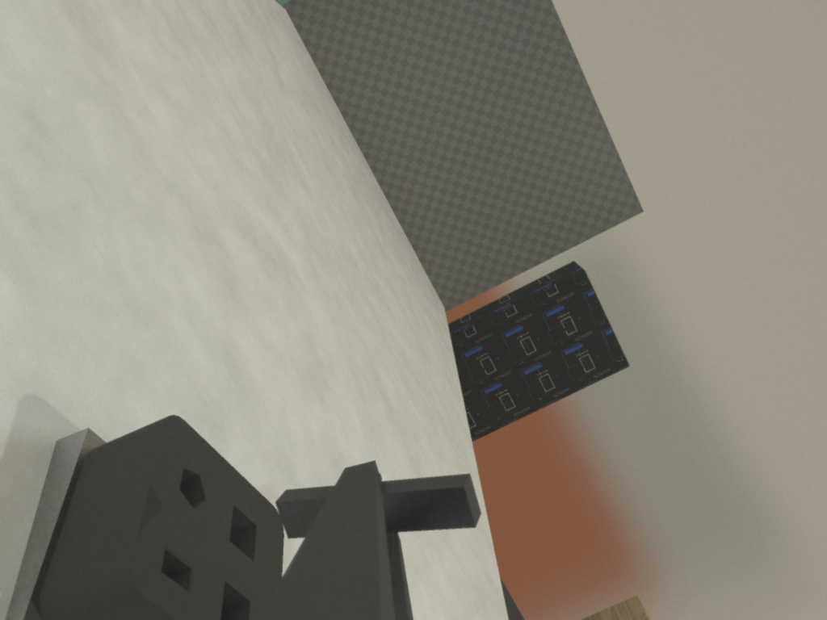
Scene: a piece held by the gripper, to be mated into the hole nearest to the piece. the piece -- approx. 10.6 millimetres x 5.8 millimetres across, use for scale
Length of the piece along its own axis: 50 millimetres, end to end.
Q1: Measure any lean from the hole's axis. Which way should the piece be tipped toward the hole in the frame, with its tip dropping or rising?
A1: dropping
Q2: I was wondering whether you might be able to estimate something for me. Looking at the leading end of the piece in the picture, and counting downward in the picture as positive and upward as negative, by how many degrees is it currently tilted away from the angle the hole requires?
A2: -14.1°
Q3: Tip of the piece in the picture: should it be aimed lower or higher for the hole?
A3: lower
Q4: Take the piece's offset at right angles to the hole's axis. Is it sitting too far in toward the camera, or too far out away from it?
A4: Too far out away from it
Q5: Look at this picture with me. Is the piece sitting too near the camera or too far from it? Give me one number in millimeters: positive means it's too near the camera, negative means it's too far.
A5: -1 mm
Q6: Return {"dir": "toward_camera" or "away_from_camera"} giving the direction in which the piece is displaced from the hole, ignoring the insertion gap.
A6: {"dir": "away_from_camera"}
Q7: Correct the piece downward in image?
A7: Yes
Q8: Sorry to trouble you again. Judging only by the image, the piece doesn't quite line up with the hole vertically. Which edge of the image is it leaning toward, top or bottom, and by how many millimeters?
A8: Top, 3 mm
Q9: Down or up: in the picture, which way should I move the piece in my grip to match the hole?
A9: down
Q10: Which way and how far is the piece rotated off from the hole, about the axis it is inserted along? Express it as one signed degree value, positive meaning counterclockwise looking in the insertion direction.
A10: -26.5°
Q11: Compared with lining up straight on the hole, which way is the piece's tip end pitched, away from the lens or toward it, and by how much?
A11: Away from the lens, 8.1°
